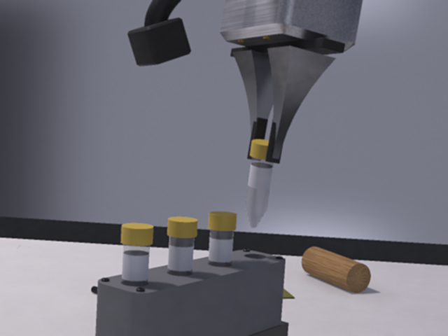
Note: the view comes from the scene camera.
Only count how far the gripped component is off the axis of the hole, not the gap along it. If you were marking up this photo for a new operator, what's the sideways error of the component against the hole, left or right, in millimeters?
Left, 2.8 mm
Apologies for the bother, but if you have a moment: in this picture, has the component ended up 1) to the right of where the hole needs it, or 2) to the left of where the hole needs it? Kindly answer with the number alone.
2
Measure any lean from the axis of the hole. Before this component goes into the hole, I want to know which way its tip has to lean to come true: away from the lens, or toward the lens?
Toward the lens
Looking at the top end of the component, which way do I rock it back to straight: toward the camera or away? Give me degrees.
Away from the camera, 7.6°
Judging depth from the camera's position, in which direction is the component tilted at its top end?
Toward the camera's position
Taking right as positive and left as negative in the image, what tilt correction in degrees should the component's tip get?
4.1°
